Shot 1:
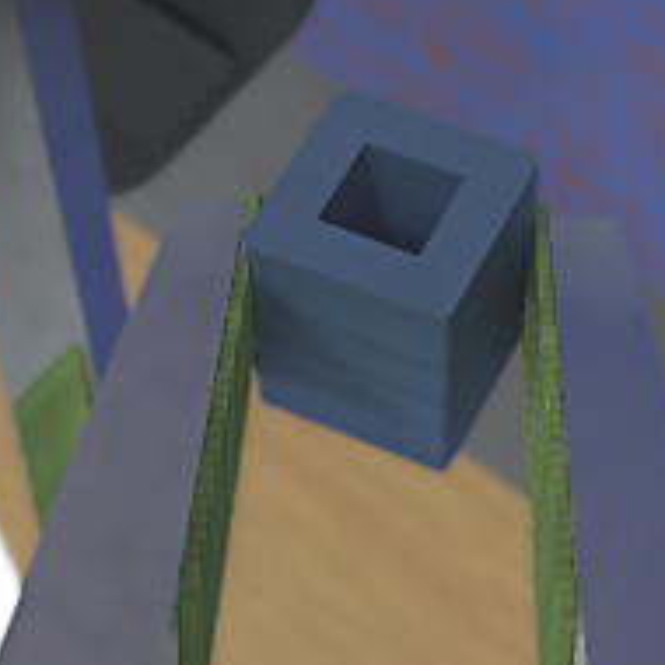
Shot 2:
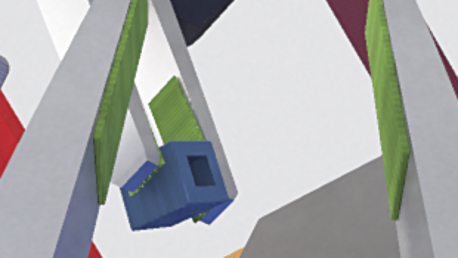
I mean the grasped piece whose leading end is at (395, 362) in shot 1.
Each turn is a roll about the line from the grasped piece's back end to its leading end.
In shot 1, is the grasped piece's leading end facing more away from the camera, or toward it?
away
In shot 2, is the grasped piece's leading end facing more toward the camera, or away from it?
toward
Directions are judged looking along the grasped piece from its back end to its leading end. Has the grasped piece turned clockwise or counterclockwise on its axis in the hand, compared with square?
clockwise
